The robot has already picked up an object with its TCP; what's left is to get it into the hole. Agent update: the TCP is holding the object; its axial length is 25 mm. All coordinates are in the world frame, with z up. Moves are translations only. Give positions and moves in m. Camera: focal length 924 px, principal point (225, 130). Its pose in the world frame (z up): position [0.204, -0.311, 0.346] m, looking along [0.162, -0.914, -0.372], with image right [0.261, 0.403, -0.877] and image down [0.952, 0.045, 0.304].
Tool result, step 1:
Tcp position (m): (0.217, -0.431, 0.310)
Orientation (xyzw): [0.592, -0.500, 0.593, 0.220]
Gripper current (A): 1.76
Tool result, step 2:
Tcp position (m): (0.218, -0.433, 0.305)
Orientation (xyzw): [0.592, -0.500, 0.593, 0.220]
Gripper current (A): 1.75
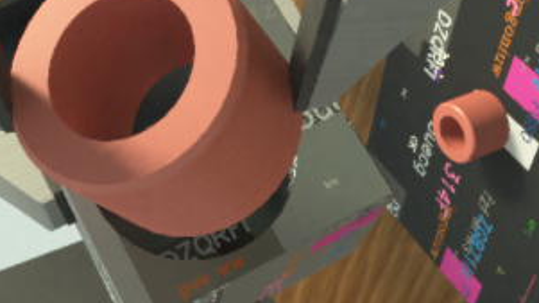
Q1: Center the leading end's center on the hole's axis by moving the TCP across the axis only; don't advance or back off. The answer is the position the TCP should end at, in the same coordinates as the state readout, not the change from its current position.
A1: (0.218, -0.433, 0.305)
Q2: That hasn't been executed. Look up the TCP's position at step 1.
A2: (0.217, -0.431, 0.310)
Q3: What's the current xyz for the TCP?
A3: (0.218, -0.433, 0.305)
